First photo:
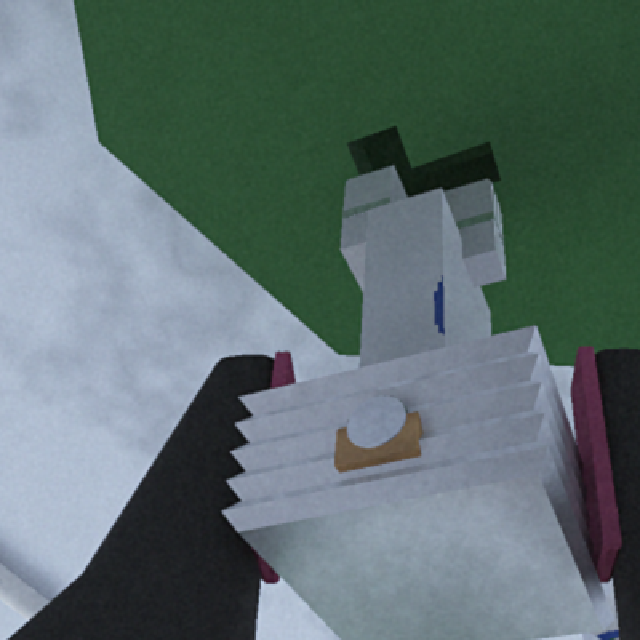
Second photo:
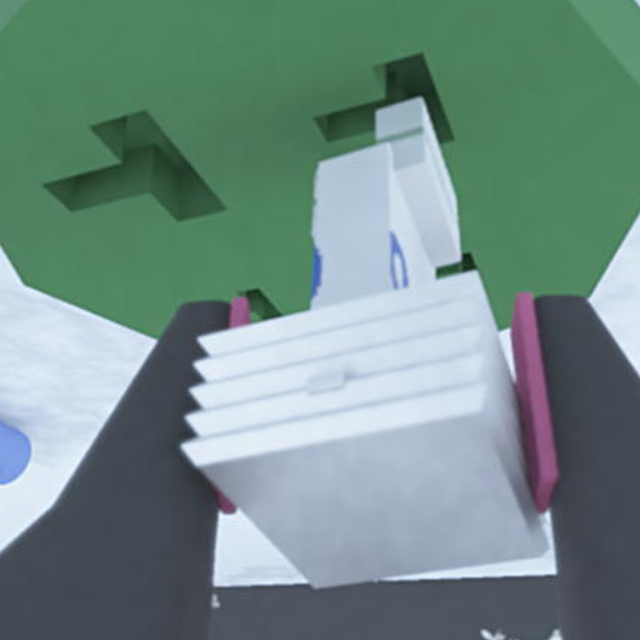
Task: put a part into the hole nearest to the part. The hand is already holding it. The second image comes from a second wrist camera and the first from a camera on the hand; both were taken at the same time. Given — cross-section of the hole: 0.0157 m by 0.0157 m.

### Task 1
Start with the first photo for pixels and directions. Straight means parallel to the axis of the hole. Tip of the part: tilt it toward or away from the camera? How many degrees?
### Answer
Away, 12.9°
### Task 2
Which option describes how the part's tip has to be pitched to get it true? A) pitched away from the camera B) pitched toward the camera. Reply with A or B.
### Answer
A
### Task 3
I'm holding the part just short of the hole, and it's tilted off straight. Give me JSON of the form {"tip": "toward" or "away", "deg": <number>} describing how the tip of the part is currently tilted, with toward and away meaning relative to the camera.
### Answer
{"tip": "toward", "deg": 12.9}
